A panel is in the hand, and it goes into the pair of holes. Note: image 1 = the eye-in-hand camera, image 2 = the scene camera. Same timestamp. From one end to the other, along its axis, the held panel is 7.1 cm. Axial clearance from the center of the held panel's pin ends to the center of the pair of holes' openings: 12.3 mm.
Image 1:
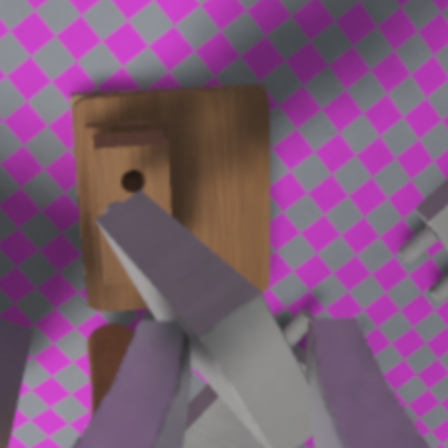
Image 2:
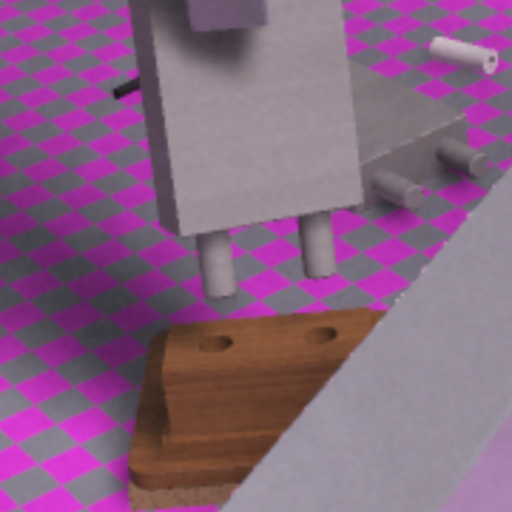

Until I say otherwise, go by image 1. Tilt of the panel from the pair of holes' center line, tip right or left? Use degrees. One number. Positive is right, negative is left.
-15
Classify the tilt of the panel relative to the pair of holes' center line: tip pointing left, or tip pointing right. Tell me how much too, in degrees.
15 deg left
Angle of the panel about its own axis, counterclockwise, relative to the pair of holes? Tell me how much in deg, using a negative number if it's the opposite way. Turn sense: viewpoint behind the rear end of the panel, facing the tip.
25
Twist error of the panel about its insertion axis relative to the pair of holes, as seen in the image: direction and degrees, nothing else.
counterclockwise 25°
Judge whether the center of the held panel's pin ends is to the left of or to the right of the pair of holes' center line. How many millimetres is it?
2 mm left
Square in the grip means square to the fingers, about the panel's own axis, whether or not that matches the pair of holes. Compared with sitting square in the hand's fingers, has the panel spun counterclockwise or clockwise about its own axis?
counterclockwise
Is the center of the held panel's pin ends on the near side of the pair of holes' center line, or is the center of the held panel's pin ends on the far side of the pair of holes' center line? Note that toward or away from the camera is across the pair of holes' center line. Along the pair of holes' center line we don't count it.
far side
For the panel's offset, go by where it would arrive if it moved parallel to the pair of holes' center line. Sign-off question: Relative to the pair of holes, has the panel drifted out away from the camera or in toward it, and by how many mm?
Out away from the camera, 2 mm
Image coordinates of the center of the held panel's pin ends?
(133, 243)
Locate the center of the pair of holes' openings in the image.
(135, 216)
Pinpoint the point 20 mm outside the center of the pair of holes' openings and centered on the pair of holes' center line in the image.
(142, 247)
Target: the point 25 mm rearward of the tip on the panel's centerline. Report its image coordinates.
(170, 282)
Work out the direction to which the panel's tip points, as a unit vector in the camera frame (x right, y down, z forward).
[-0.38, -0.12, 0.91]
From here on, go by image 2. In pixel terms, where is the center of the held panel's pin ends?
(271, 286)
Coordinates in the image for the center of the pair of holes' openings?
(268, 339)
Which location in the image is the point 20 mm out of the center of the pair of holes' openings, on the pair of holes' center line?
(254, 246)
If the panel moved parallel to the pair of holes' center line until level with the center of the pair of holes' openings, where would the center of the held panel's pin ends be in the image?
(279, 342)
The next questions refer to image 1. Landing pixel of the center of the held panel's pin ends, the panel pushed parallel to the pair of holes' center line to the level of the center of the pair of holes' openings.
(129, 224)
